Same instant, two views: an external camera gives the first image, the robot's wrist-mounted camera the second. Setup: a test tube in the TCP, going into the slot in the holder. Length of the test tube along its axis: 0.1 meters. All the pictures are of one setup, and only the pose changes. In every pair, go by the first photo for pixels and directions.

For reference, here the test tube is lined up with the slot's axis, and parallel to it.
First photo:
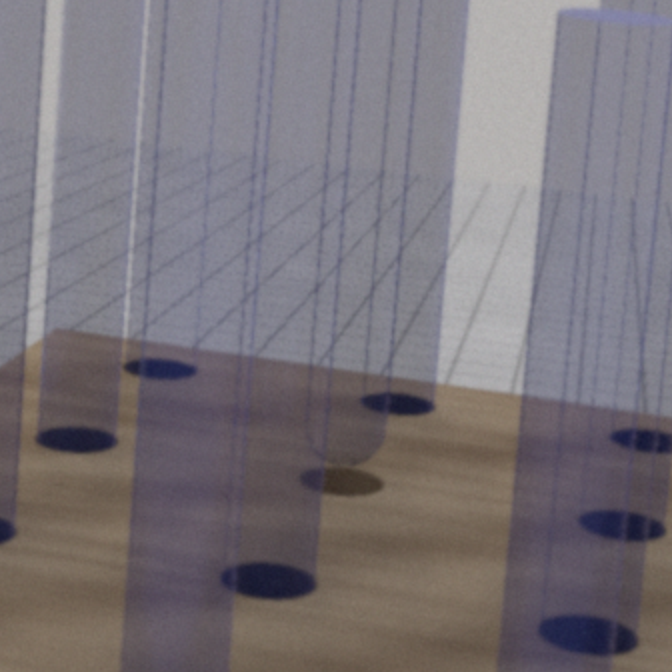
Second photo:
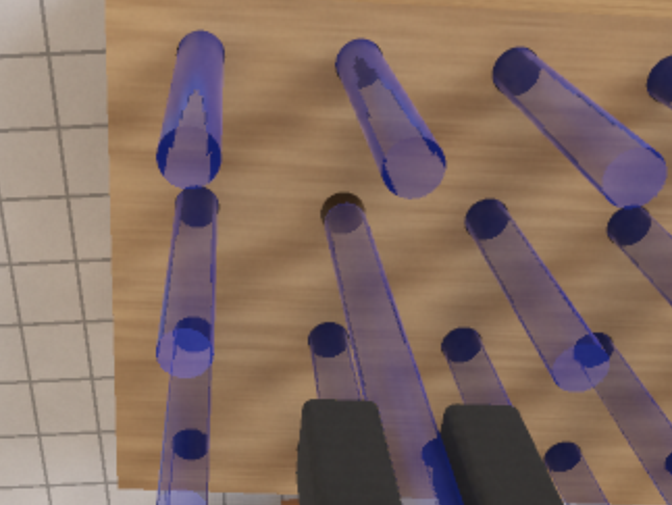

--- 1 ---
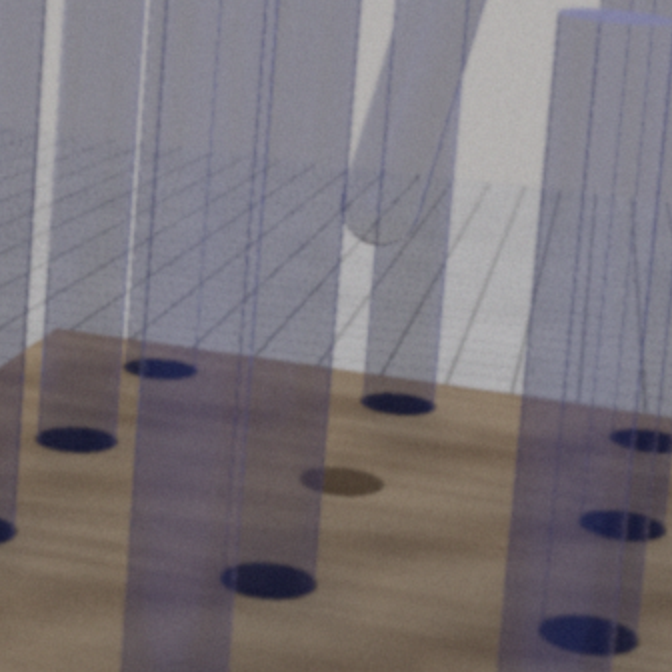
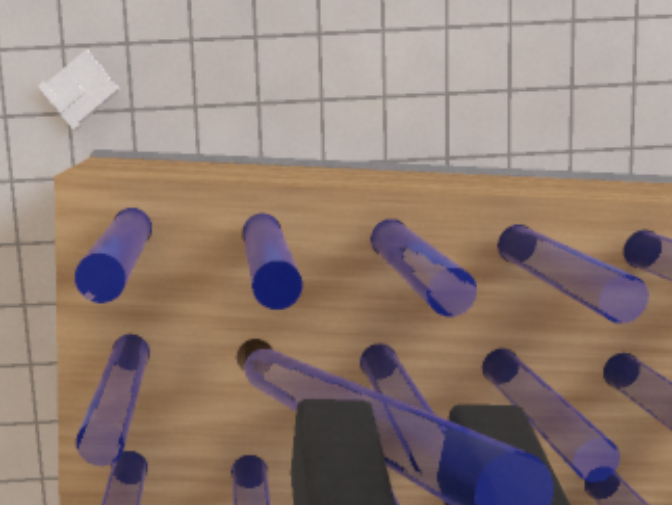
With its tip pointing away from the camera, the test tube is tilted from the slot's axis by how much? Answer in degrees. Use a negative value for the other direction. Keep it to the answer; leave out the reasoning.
-8
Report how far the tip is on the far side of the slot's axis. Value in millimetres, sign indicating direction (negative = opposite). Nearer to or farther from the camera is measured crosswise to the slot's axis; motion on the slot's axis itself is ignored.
5
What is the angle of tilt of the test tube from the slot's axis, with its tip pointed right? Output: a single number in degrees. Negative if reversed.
-12
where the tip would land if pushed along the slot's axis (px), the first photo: [350, 466]
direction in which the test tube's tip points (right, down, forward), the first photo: [-0.29, 0.96, 0.01]

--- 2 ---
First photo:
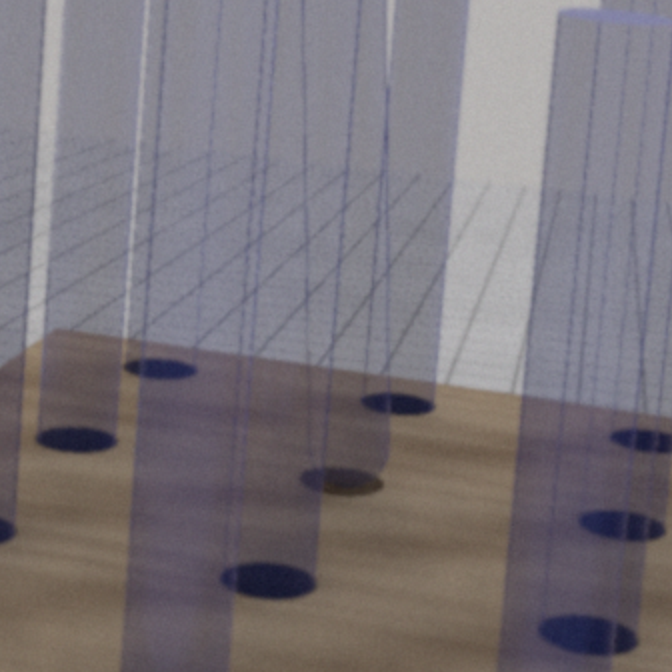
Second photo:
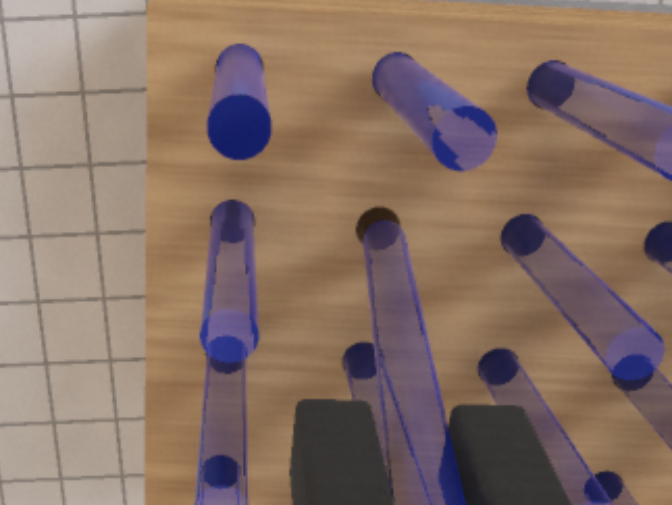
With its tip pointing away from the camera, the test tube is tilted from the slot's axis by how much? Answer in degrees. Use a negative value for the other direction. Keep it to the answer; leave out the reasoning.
2
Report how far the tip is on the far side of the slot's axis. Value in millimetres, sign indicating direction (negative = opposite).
-1
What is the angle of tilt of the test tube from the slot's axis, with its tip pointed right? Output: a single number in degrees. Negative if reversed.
5
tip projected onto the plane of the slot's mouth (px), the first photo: [349, 486]
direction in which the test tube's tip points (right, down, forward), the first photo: [0.01, 0.98, 0.18]

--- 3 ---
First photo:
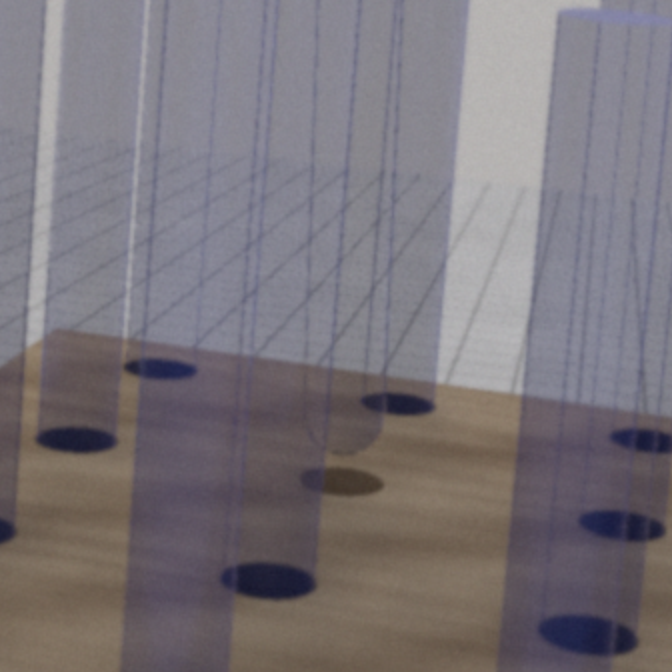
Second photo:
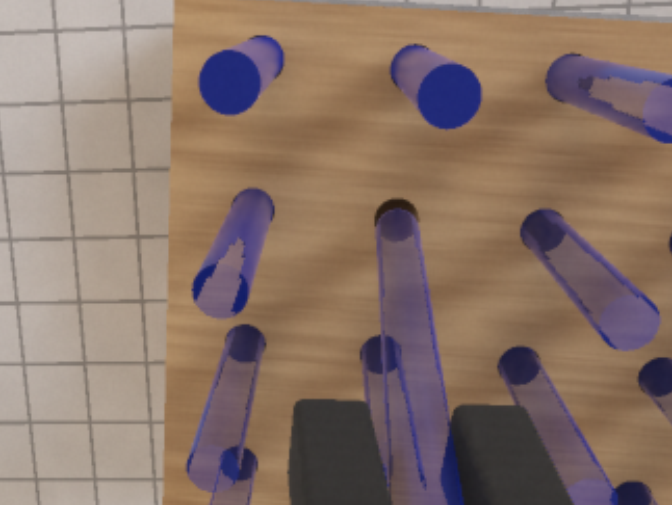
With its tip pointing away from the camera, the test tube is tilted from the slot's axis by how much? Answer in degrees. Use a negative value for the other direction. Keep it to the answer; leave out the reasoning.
9
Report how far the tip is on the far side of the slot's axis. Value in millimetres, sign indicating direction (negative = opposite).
0
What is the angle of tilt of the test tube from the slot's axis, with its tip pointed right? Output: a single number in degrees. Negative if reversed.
2
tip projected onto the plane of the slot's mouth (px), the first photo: [339, 480]
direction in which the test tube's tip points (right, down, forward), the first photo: [-0.03, 0.96, 0.28]
